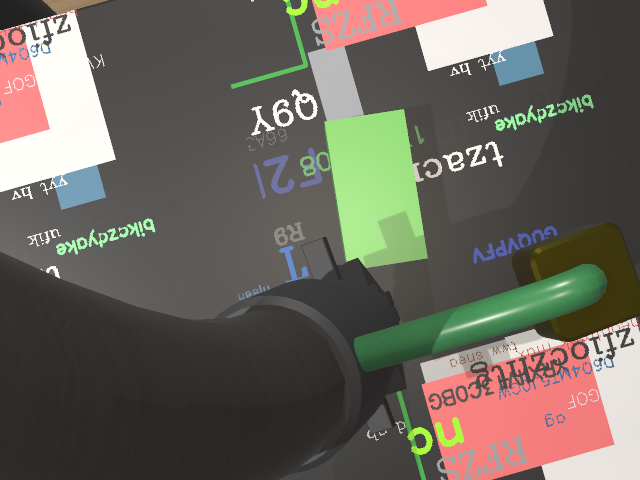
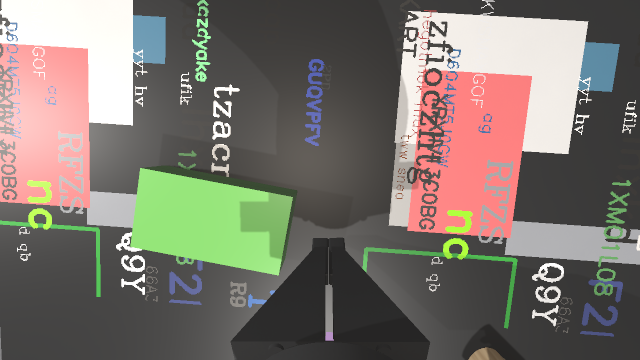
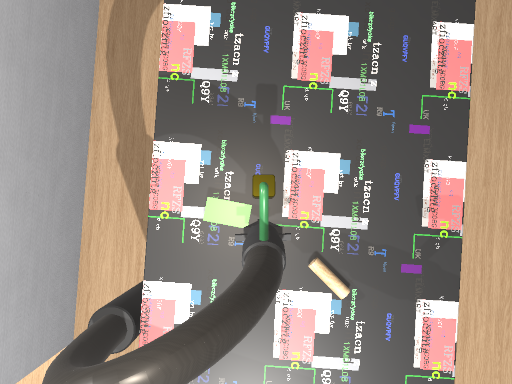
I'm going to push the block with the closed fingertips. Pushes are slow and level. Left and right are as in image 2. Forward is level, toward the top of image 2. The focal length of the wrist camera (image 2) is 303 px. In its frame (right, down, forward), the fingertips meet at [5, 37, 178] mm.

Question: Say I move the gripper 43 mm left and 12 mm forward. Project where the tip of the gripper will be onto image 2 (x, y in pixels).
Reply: [254, 222]

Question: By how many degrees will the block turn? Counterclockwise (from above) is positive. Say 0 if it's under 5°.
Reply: 0

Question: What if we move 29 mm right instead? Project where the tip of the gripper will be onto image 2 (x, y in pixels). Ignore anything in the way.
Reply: [378, 242]

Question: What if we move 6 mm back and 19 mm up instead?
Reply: [328, 264]

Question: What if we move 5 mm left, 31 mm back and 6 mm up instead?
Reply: [319, 297]
